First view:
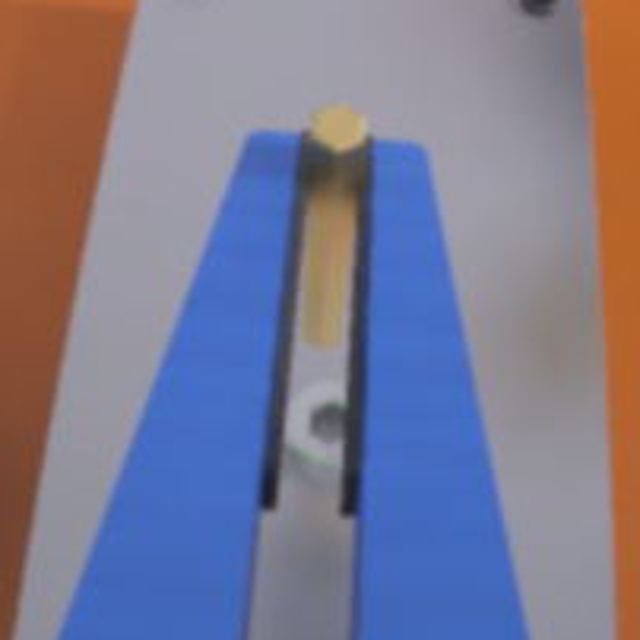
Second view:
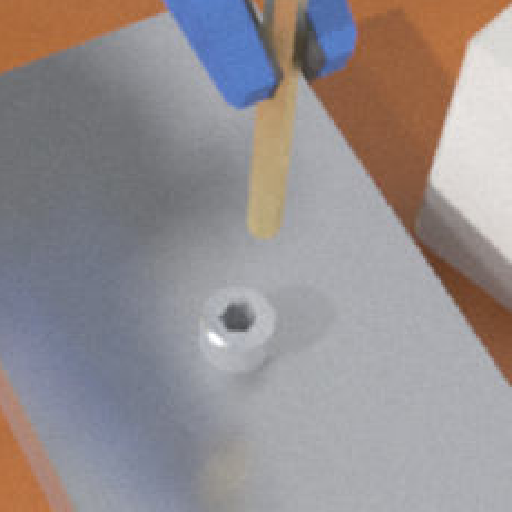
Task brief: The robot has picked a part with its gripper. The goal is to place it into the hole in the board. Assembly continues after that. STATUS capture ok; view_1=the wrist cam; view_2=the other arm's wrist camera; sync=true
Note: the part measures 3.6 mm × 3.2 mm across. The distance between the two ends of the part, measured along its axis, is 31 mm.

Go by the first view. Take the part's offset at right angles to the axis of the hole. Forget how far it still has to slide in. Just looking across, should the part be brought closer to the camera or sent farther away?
closer
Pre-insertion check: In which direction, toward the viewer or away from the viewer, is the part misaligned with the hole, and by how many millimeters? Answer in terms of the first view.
Away from the viewer, 1.6 mm
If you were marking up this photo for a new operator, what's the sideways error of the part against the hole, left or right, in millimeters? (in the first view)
Left, 0.9 mm
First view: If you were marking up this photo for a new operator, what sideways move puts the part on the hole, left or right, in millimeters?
Right, 0.9 mm
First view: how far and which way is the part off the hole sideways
0.9 mm left
